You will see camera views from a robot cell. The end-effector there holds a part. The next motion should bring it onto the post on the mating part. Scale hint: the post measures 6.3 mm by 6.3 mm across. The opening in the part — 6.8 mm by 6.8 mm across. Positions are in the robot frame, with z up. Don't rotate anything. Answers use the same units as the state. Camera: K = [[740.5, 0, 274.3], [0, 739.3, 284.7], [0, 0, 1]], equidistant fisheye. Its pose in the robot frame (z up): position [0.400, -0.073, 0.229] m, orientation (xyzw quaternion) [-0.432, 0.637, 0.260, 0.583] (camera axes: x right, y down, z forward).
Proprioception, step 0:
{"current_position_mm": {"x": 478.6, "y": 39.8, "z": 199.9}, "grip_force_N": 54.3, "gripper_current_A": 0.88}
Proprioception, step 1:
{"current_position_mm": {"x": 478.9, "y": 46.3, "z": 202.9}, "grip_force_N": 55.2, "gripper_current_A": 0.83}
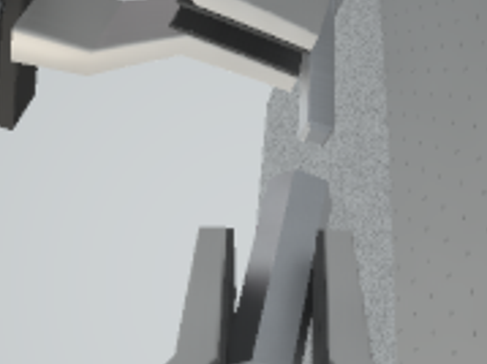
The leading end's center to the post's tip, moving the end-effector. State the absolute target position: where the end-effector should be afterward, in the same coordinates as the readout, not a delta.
{"x": 488.6, "y": 39.3, "z": 201.8}

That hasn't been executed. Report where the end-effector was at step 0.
{"x": 478.6, "y": 39.8, "z": 199.9}

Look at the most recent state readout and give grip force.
55.2 N

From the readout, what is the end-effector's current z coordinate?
202.9

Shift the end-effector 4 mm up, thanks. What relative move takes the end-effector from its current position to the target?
{"x": 0.0, "y": 0.0, "z": 4.0}
